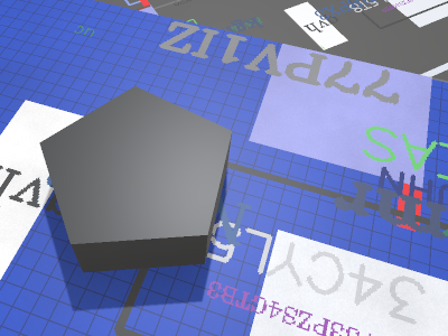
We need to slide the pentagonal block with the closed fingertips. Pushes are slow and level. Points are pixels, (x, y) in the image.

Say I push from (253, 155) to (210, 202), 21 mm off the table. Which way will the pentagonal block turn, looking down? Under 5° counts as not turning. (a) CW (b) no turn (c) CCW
a
